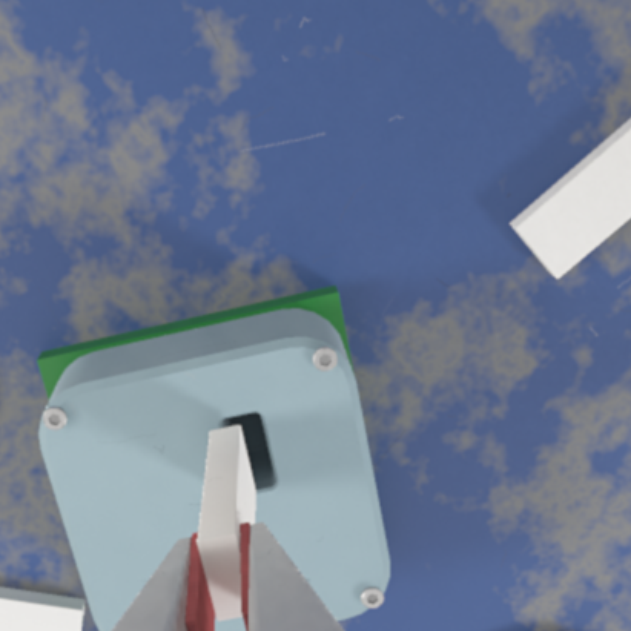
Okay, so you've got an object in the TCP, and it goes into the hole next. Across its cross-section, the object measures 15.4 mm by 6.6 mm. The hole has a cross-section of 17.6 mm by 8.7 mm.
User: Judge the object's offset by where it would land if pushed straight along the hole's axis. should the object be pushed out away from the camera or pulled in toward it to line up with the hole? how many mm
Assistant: pulled in toward the camera, 0.6 mm

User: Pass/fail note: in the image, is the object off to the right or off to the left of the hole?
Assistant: Off to the left

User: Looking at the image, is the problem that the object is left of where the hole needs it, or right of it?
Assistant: It's left of it.
